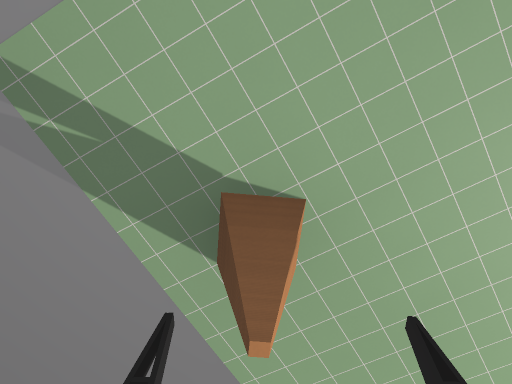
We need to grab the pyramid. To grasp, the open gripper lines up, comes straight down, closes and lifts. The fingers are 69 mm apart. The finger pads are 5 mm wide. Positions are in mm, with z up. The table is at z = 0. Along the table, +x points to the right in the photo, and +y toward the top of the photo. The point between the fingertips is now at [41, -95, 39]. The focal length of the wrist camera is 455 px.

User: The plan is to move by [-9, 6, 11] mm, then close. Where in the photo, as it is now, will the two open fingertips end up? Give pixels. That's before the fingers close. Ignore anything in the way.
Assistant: [130, 328] and [386, 332]

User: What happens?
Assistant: It's held firmly, and lifts cleanly.

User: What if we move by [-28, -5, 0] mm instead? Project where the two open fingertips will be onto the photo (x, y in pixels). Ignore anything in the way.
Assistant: [82, 330] and [310, 334]
